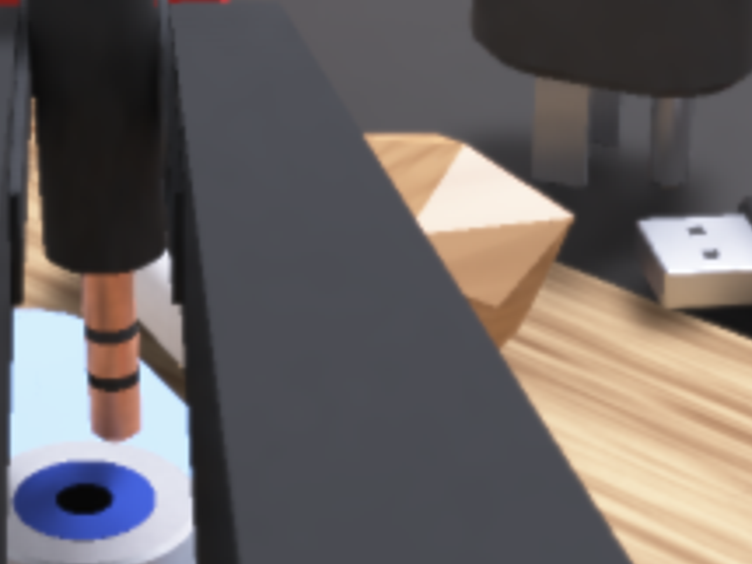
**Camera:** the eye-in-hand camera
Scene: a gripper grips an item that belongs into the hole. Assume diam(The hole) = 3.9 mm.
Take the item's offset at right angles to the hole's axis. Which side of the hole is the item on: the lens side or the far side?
the far side

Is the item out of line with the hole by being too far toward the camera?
No

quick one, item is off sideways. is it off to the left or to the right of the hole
to the right

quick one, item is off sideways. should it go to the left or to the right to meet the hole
to the left

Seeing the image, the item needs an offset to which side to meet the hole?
The left

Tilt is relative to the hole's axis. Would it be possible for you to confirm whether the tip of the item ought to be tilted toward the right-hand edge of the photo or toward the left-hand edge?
It ought to be tilted toward the left-hand edge.

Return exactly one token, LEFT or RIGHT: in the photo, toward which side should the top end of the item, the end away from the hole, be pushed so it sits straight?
RIGHT
